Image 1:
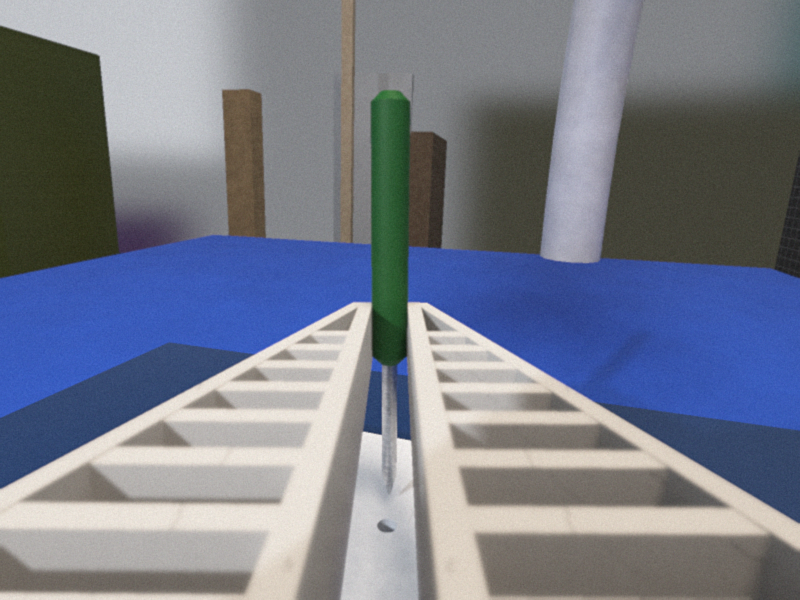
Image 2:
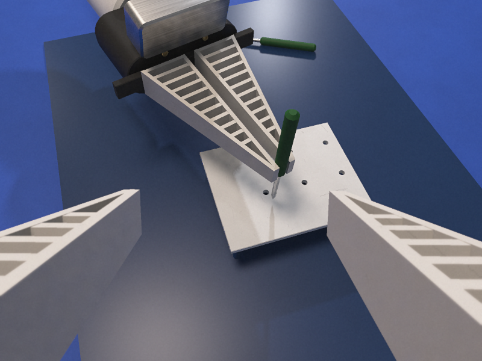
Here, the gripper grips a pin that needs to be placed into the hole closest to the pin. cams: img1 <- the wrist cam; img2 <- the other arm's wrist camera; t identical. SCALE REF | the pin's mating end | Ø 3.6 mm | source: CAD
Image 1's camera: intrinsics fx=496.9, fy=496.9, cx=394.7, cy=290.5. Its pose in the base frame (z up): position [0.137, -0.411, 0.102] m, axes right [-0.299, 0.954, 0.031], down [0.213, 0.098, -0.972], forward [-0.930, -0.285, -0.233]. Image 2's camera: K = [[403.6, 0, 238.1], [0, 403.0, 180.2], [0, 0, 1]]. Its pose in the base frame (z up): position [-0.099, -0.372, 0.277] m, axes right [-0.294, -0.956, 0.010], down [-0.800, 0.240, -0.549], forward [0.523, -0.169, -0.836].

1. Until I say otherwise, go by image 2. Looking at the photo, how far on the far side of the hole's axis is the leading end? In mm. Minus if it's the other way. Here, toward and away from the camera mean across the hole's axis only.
-6.2
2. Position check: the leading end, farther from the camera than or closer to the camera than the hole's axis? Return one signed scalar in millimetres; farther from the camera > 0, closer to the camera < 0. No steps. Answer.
-6.2
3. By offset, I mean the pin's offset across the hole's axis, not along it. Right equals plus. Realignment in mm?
-5.5 mm
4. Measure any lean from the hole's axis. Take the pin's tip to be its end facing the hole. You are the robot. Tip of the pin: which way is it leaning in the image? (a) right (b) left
b
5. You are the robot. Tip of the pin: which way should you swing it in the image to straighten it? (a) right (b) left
a
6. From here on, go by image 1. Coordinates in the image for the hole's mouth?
[387, 525]
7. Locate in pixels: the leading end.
[389, 494]
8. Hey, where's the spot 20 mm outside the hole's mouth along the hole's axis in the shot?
[389, 446]
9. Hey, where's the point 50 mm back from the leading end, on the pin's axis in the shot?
[389, 292]
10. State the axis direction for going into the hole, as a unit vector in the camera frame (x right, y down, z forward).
[-0.03, 0.97, 0.23]
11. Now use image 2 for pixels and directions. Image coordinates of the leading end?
[272, 198]
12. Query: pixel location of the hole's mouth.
[266, 192]
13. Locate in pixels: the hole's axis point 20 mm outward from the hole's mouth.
[267, 177]
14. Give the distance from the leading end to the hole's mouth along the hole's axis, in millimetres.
2.2 mm
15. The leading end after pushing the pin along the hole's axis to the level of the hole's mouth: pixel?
[272, 200]
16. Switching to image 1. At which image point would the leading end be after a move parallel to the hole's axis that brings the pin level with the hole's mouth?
[388, 502]
